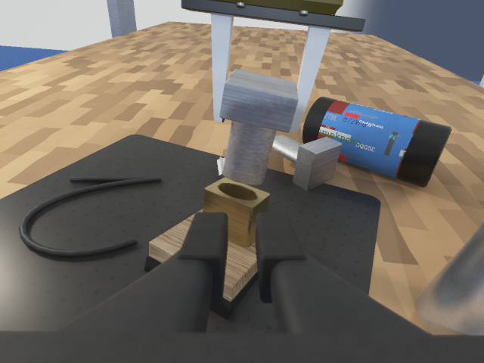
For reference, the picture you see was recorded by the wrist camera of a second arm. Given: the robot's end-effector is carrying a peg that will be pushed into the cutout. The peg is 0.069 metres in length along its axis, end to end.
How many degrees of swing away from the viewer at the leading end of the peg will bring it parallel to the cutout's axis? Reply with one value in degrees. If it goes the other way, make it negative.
-5
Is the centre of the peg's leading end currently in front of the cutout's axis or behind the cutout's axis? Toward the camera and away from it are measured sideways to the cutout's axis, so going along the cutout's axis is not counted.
behind
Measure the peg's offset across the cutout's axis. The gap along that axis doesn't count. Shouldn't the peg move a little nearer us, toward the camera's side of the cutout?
Yes
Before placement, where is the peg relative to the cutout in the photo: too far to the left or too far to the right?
It's too far to the right.
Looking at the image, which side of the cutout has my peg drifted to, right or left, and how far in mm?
Right, 2.4 mm
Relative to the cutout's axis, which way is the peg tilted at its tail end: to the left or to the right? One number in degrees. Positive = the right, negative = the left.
+4
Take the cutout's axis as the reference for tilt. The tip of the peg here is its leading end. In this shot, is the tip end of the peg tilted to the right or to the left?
It's tilted to the left.
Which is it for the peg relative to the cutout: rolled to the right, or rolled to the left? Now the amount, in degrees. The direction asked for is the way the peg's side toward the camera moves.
right, 25 deg
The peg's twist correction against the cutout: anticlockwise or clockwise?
The twist correction is clockwise.
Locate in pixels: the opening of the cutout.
(237, 191)
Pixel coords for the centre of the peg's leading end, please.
(242, 177)
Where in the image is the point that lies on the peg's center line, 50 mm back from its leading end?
(257, 110)
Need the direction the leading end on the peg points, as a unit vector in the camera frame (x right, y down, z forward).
[-0.18, 0.84, 0.51]
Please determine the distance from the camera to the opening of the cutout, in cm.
22.5 cm
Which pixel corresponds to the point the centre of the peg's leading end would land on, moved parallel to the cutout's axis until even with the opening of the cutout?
(241, 187)
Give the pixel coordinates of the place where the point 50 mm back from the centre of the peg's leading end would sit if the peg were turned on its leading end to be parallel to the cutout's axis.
(252, 108)
